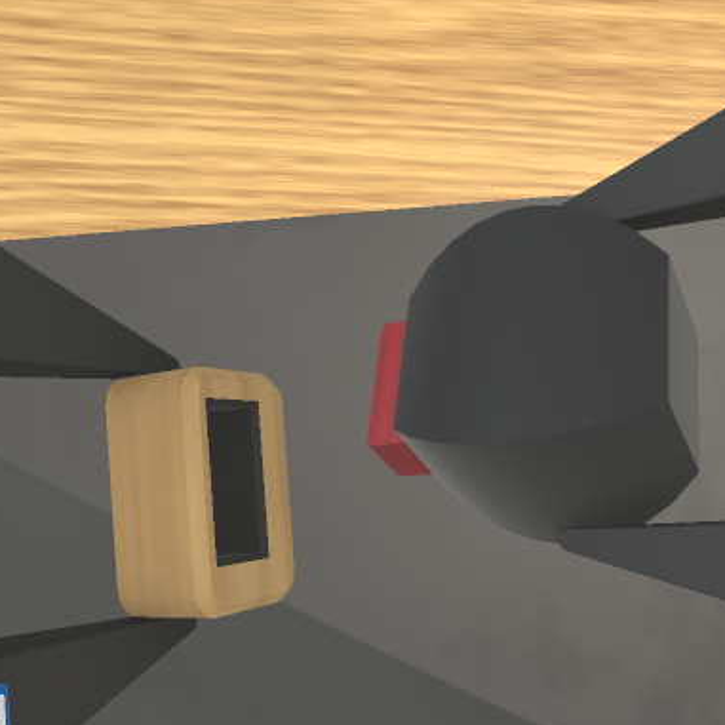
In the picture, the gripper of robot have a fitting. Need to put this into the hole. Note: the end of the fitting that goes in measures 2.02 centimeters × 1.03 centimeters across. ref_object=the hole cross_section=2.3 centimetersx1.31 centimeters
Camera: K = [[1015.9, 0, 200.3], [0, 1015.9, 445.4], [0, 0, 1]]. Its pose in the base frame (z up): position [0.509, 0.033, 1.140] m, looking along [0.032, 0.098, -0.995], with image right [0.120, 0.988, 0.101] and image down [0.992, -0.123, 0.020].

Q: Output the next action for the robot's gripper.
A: Twist the fitting 26 deg anticlockwise, as seen from its rear end. Move the fitting 10 mm toward the bottom of the picture and 9 mm nearer to the camera. Then guide it straight in.
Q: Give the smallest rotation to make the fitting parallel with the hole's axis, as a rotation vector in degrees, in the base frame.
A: [0, 0, 0]
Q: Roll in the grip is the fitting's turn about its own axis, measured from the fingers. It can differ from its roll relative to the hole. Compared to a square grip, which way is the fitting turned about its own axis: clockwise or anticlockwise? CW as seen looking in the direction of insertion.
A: clockwise
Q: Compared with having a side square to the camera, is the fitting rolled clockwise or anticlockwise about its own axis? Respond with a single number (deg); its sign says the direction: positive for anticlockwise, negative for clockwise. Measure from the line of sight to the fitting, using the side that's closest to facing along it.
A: -31
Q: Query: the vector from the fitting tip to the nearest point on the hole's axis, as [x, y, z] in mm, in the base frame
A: [9.5, -5.7, 6.9]
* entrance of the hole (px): [238, 480]
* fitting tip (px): [388, 400]
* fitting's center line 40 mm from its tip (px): [683, 365]
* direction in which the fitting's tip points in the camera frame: [-0.82, 0.08, 0.56]
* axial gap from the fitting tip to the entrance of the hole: 22 mm
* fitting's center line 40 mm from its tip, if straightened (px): [683, 366]
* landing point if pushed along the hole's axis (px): [260, 414]
